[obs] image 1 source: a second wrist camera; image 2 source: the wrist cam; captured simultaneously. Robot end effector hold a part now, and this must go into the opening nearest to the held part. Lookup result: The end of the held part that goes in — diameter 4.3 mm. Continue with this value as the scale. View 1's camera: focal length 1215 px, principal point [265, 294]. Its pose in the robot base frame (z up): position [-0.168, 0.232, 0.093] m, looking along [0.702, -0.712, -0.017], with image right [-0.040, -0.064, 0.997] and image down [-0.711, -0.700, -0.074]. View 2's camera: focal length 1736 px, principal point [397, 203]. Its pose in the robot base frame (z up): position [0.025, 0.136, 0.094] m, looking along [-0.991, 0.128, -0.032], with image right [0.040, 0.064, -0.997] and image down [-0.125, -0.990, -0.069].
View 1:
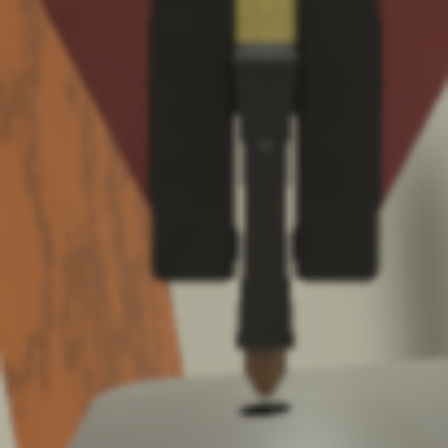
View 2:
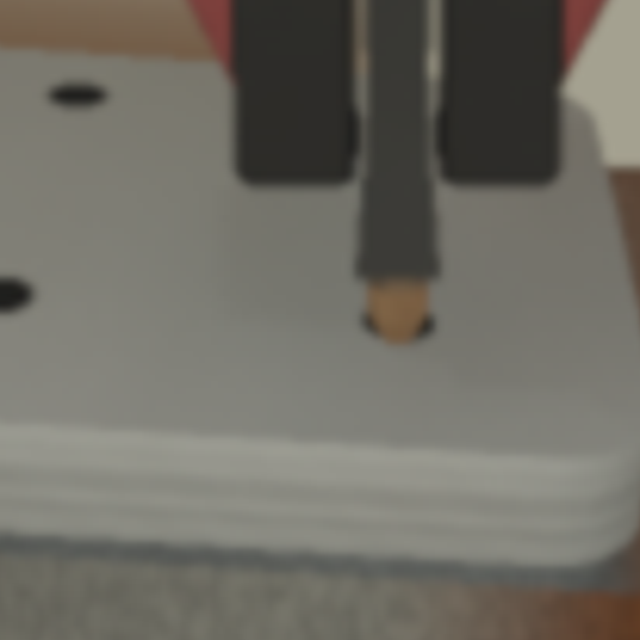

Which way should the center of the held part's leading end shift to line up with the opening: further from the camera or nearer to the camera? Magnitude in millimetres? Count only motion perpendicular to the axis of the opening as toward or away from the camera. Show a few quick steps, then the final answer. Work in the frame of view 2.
View 2: tip at [397, 339], opening at [398, 321]
View 1: tip at [265, 392], opening at [264, 409]
Let g be the gap along the axis, d the offset away from view 2's camera, and s the offset to the right in view 2
s ≈ 0.1 mm
In view 2 it looks -1.2 mm out along the axis: 0.85 g + 0.53 d = -1.2
In view 1 it looks 1.6 mm out along the axis: 0.96 g - 0.26 d + 0.02 s = 1.6
Solving: g = 0.7 mm, d = -3.4 mm
So: further, 3.4 mm
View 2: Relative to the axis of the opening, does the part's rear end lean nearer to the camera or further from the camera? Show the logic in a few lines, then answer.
Tip at [397, 339]
20 mm back along its center line: [397, 55]
If it were straight, that would be at [421, 72]
The difference has a component of 19.0 px further from the camera
At about 6.23 px/mm, that's 19.0 / 6.23 = 3.0 mm
Its rear end leans asin(3.0 / 20) = 9° that way, so its tip points nearer to the camera
So: further
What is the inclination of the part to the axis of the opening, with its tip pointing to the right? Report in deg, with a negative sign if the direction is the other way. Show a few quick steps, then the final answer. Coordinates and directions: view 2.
Tip at [397, 339]
20 mm back along its center line: [397, 55]
If it were straight, that would be at [421, 72]
The difference has a component of 26.0 px to the left
At about 15.84 px/mm, that's 26.0 / 15.84 = 1.6 mm
Its rear end leans asin(1.6 / 20) = 5° that way, so its tip points to the right
So: 5
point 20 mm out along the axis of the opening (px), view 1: [248, 195]
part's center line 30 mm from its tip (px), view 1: [265, 78]
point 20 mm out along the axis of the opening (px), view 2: [422, 60]
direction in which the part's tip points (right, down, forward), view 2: [0.00, 0.95, 0.33]
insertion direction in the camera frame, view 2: [-0.08, 0.88, 0.47]
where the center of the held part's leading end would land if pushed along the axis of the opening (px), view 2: [396, 348]
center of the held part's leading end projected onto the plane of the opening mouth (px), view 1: [265, 399]
